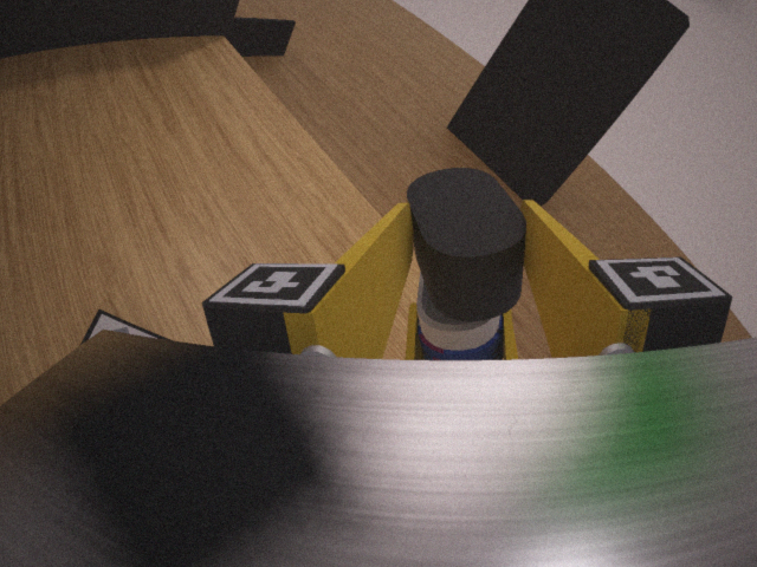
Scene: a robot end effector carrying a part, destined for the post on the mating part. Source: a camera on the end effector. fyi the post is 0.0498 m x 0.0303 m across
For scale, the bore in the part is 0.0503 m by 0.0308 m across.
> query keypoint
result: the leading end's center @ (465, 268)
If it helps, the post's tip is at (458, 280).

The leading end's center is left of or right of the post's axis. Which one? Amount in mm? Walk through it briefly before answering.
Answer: Leading end at (465, 268), post at (458, 280)
Gap along the axis ≈ 6.0 mm
Pushed straight on, it lands at (466, 280)
Its miss has a component of 8.8 px right
Scale that way ≈ 2.61 px/mm
Offset = 8.8 / 2.61 = 3.4 mm
So: right, 3.4 mm
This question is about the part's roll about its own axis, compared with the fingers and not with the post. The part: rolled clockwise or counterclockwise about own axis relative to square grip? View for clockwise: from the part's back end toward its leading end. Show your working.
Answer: Across its leading end, its midline runs from (423, 279) to (506, 258)
Square in the fingers, that would run from (422, 269) to (509, 267)
So it's rolled about 18° counterclockwise
So: counterclockwise
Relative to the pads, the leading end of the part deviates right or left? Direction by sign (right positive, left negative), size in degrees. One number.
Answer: 1
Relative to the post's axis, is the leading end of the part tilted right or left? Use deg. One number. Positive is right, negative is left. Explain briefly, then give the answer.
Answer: Leading end at (465, 268)
20 mm back along its center line: (463, 225)
If it were straight, that would be at (461, 225)
The difference has a component of 2.1 px right
At about 2.92 px/mm, that's 2.1 / 2.92 = 0.7 mm
Its back end leans asin(0.7 / 20) = 2° that way, so its leading end points left
So: -2
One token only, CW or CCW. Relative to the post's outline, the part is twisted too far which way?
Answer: CCW
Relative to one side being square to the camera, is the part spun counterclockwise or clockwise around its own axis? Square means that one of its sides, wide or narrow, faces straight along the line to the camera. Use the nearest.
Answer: counterclockwise
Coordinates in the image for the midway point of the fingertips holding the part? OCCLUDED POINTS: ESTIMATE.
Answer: (466, 225)
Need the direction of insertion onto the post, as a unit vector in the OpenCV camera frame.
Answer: [0.14, 0.78, 0.61]
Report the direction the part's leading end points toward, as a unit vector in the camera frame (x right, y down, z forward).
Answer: [0.10, 0.78, 0.61]
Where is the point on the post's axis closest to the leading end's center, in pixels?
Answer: (456, 268)
